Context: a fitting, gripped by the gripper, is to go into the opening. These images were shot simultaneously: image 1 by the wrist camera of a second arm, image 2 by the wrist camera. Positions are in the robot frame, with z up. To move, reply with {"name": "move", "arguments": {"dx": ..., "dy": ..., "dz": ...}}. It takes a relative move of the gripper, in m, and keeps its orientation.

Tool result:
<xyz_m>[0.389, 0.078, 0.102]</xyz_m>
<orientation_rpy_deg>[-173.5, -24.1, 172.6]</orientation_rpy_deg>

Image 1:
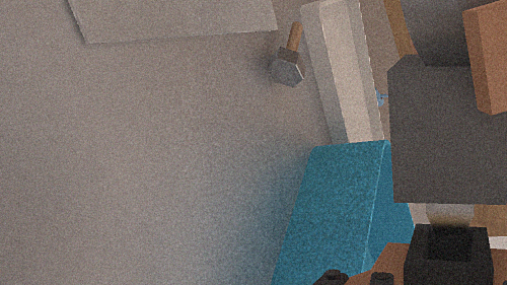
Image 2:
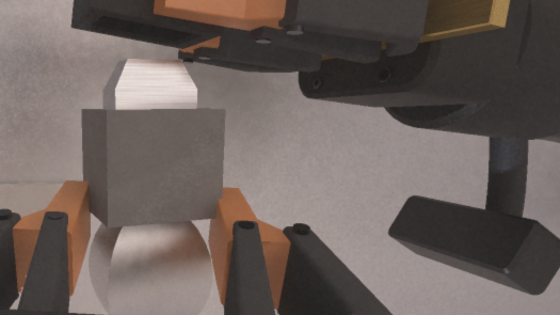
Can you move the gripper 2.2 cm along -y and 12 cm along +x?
{"name": "move", "arguments": {"dx": 0.120, "dy": -0.022, "dz": 0.000}}
